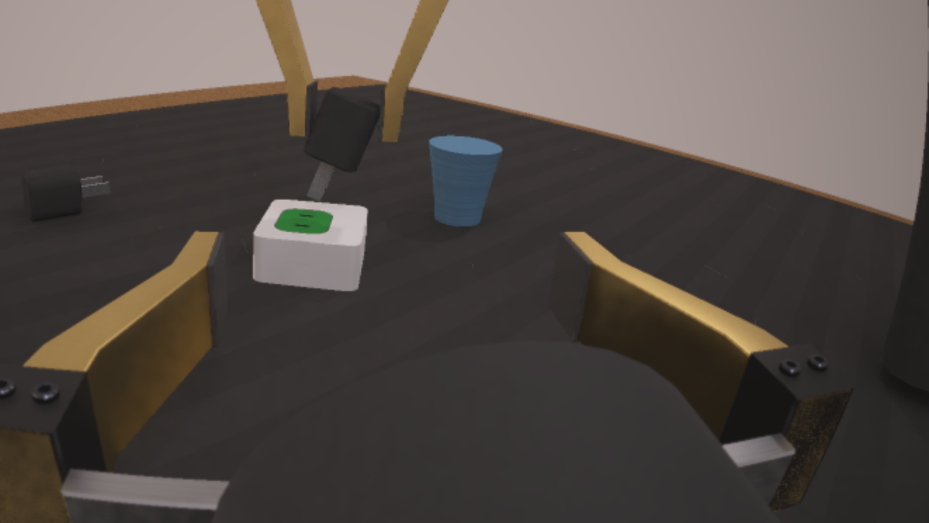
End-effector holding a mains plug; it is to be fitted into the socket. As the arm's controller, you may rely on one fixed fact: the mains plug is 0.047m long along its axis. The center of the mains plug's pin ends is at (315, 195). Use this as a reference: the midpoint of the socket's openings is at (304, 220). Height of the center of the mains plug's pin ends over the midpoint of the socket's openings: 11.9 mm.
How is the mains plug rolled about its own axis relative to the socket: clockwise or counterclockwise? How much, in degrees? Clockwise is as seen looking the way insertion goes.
Clockwise, 1°
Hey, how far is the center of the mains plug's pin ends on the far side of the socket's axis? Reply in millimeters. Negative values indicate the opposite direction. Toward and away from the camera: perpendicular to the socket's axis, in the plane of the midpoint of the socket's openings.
1
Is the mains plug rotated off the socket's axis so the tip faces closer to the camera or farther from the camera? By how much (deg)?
Closer, 2°
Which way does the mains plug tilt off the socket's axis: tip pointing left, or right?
Left
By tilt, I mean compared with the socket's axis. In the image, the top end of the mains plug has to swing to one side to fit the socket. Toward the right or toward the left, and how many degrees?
Toward the left, 19°
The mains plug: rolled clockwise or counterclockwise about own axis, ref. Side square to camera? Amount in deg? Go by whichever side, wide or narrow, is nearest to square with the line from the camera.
Clockwise, 2°
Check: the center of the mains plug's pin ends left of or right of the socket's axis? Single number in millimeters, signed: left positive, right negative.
-4
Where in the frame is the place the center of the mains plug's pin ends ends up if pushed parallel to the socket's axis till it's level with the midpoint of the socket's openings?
(314, 220)
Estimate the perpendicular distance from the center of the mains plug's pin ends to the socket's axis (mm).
5 mm
